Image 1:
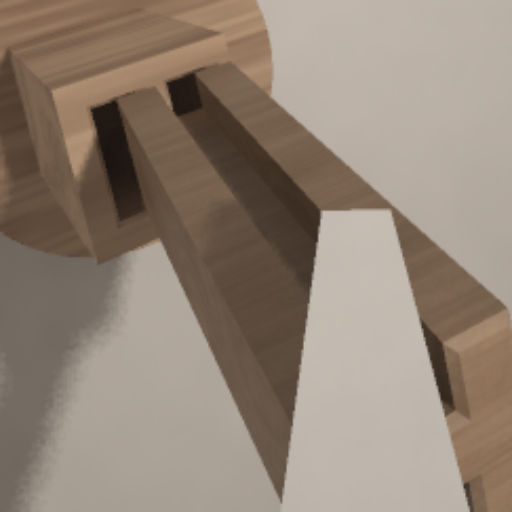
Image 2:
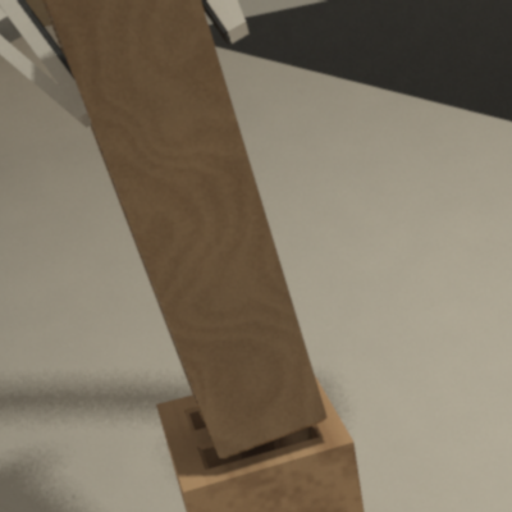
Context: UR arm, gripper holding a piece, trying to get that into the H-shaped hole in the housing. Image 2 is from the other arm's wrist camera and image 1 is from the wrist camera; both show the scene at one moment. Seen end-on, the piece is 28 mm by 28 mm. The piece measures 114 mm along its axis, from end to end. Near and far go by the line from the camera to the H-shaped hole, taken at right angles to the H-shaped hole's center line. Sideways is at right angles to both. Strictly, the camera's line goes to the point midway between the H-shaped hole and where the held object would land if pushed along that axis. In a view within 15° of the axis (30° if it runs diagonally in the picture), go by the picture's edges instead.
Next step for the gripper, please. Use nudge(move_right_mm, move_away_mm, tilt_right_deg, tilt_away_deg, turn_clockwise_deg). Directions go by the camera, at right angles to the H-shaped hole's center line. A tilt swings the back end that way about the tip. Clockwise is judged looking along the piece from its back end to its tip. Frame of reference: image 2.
nudge(-2.9, 5.1, 6, -6, 1)
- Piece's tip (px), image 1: (186, 131)
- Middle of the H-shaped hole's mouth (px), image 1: (163, 144)
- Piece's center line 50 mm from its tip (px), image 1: (252, 222)
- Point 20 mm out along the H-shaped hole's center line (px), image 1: (190, 165)
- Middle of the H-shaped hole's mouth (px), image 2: (252, 422)
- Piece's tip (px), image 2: (263, 418)
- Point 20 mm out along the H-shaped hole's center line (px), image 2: (238, 360)
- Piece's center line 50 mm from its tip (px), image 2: (203, 245)
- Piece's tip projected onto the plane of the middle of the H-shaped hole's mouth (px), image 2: (265, 430)
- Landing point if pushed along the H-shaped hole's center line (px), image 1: (181, 127)

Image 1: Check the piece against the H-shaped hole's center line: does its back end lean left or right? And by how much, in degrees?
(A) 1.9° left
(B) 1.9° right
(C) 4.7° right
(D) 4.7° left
D
